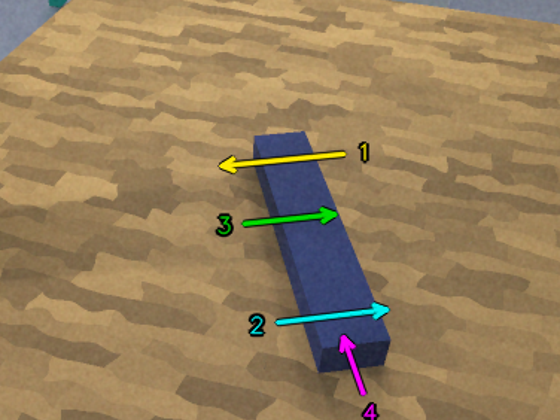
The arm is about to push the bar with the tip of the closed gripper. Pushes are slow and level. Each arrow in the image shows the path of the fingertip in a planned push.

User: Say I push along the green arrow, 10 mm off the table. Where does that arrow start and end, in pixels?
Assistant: From (244, 223) to (334, 214)

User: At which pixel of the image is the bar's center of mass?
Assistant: (310, 235)

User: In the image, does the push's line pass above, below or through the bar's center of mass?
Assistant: Above it

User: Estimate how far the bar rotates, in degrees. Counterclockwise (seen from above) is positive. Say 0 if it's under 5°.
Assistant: -27
